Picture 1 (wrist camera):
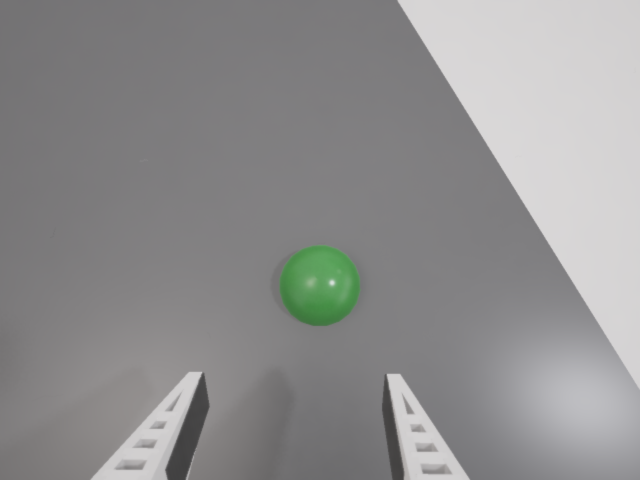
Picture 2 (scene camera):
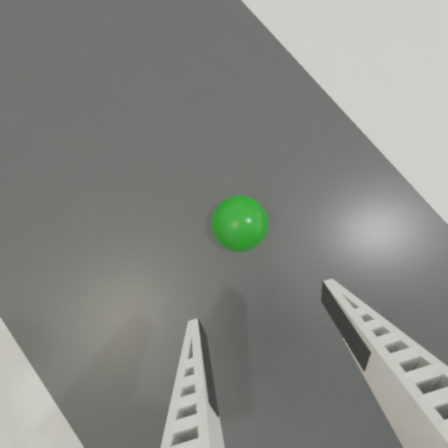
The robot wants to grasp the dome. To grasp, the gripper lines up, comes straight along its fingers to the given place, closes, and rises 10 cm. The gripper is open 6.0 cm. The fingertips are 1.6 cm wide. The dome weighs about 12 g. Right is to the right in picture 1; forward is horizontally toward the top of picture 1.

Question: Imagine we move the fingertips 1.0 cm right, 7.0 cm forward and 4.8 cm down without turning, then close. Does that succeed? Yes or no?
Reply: No

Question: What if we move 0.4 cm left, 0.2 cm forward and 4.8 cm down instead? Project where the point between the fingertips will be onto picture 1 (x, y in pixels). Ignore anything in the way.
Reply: (293, 383)

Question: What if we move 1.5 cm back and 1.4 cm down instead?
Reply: (296, 433)

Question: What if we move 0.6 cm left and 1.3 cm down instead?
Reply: (280, 389)

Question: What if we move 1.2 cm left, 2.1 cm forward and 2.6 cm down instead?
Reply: (271, 336)

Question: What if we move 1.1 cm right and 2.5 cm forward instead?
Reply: (326, 315)

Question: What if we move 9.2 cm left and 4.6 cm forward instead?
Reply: (54, 262)

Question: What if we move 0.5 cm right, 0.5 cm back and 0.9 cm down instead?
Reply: (309, 403)

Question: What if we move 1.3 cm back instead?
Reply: (294, 432)
